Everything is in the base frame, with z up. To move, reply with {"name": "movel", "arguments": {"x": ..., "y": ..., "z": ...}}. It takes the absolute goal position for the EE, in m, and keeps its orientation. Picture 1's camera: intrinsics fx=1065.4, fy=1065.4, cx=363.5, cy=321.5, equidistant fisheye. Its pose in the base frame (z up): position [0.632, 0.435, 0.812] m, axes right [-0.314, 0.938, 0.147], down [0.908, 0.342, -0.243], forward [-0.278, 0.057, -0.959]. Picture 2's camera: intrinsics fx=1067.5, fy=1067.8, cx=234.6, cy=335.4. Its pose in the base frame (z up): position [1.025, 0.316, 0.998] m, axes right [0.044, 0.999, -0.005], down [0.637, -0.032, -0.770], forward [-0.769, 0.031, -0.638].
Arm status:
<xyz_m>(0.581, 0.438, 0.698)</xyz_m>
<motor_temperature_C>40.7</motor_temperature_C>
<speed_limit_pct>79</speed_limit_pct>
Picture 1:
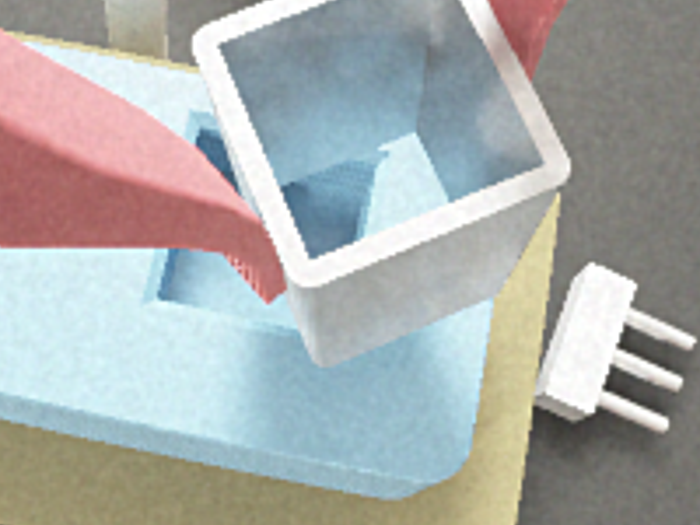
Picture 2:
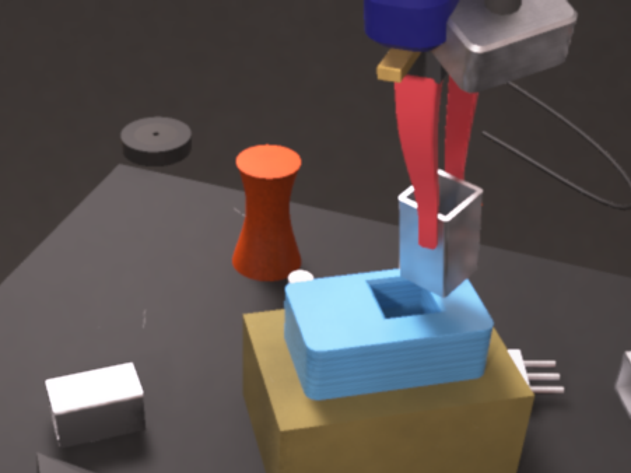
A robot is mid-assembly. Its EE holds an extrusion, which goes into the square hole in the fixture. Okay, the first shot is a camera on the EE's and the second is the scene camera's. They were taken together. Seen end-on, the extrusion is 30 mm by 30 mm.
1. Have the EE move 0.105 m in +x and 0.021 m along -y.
{"name": "movel", "arguments": {"x": 0.686, "y": 0.417, "z": 0.698}}
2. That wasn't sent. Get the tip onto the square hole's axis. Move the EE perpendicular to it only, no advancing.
{"name": "movel", "arguments": {"x": 0.578, "y": 0.423, "z": 0.698}}
